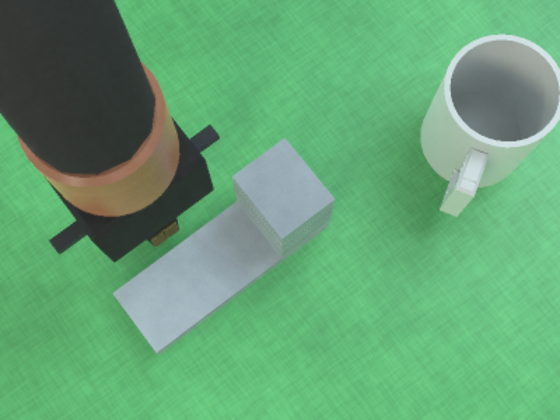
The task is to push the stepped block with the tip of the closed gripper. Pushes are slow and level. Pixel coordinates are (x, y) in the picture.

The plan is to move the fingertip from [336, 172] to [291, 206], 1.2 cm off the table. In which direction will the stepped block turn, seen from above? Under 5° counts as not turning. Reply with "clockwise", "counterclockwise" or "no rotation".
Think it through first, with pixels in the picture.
In the picture, it goes mostly left.
The center of mass is at [252, 229]. Projected to the push's height, it's at [253, 234].
The push's line passes through the center of mass.
Pushing left, through the center of mass, slides it with almost no turn.
Answer: no rotation
